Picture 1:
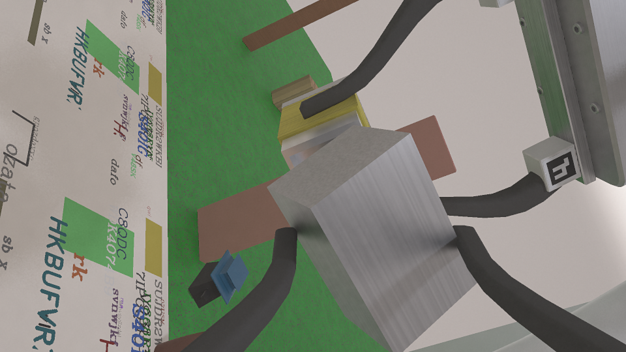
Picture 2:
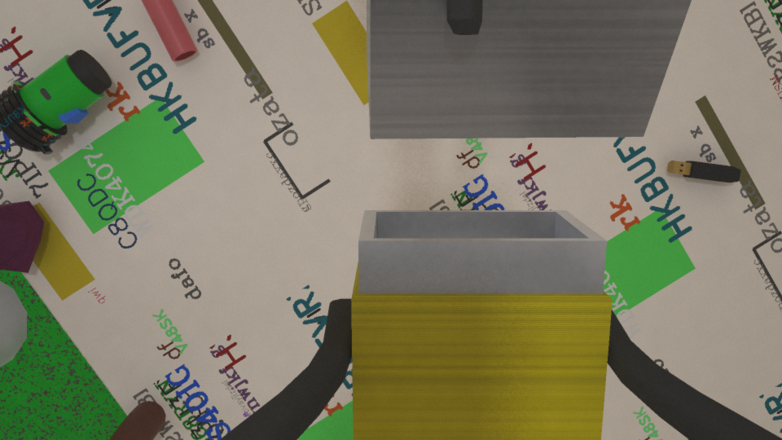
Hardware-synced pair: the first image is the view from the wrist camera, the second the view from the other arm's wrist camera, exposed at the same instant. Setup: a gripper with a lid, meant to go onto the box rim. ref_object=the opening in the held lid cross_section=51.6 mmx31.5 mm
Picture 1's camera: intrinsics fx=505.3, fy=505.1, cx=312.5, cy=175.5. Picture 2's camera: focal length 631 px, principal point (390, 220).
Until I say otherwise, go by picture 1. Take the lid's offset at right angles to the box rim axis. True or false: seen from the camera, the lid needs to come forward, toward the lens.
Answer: False
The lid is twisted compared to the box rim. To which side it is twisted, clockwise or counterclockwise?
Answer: Counterclockwise
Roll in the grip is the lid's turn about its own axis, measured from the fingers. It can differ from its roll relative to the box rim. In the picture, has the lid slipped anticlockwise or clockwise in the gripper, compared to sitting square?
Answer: anticlockwise
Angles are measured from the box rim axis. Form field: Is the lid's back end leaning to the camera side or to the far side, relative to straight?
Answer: The back end leans 10° to the camera side.
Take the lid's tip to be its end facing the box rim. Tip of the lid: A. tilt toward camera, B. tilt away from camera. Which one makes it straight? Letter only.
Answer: A
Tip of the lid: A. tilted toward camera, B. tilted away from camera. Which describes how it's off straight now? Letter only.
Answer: B
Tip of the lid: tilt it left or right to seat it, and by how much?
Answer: Right by 28°
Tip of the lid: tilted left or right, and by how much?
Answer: Left by 28°
